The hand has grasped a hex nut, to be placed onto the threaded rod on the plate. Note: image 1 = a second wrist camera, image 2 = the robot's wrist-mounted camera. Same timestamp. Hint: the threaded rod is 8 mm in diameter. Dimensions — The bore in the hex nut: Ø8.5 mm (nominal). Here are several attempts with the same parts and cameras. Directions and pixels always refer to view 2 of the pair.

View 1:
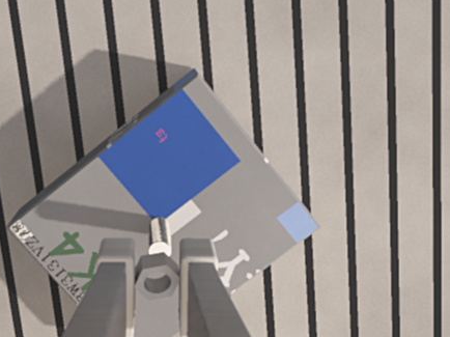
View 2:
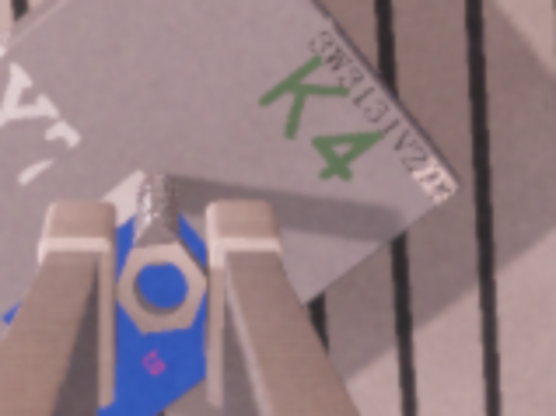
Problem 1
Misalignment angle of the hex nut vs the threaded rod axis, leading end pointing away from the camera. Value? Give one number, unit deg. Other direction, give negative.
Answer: 16
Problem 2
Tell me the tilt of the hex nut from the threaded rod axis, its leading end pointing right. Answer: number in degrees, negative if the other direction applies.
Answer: 6
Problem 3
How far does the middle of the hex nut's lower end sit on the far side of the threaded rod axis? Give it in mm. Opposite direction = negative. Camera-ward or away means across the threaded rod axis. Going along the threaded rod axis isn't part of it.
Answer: 0.1
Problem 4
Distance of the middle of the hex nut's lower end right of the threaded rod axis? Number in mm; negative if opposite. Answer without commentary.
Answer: 1.4
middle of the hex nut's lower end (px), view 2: (165, 280)
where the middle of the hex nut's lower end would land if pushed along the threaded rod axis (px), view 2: (165, 245)

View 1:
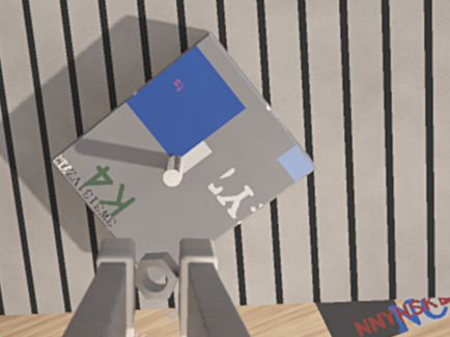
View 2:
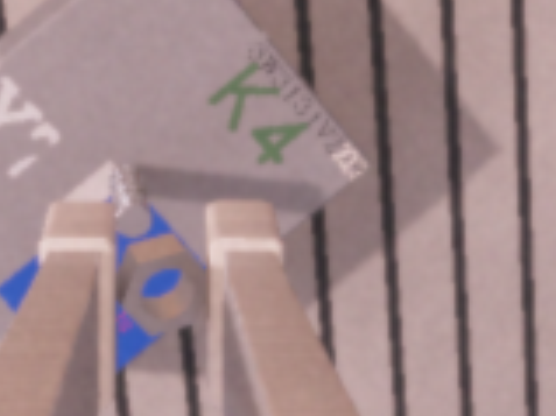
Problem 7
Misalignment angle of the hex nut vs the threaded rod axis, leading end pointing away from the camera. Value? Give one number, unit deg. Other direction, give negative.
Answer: -4
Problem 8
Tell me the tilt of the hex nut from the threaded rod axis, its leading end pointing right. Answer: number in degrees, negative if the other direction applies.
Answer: -8
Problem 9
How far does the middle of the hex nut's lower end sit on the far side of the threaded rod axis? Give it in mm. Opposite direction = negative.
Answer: -15.0
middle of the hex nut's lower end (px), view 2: (156, 273)
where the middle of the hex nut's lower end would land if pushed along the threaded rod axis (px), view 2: (127, 153)

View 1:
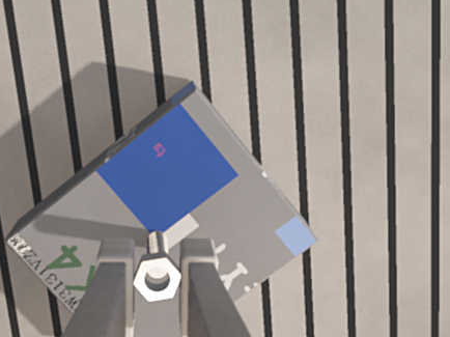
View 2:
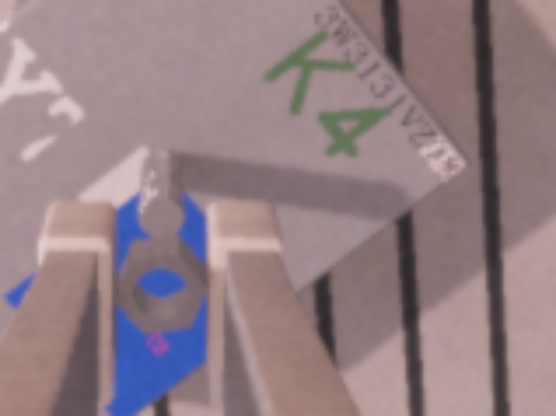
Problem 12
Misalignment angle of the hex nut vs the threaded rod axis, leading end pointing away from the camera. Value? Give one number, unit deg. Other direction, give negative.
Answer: -4
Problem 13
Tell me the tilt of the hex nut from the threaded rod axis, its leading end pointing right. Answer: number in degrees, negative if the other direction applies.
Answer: 1
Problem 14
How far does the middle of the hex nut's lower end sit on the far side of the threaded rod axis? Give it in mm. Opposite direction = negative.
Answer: 4.6
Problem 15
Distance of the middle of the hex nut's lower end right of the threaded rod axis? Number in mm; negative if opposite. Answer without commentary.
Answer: 0.1
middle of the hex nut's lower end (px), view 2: (162, 272)
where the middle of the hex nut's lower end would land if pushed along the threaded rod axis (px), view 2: (162, 243)

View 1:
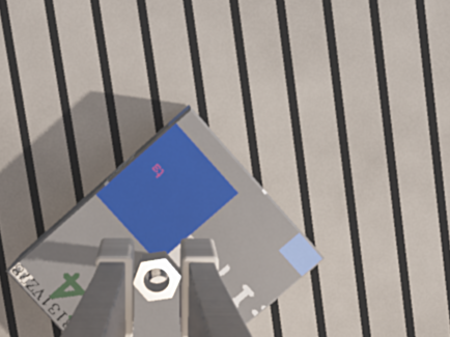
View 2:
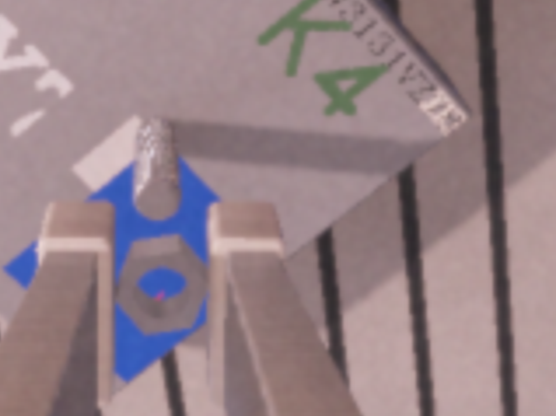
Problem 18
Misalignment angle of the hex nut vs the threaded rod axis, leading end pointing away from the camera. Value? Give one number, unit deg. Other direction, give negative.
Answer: 6
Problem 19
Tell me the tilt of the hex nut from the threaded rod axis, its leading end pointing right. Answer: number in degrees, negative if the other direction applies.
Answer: 1
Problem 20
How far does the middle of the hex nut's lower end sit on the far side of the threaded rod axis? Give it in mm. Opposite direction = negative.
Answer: 8.5
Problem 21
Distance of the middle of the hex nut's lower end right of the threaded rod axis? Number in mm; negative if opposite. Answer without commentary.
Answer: 0.3
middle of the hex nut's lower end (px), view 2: (162, 274)
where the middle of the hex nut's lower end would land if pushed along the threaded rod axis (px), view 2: (161, 245)
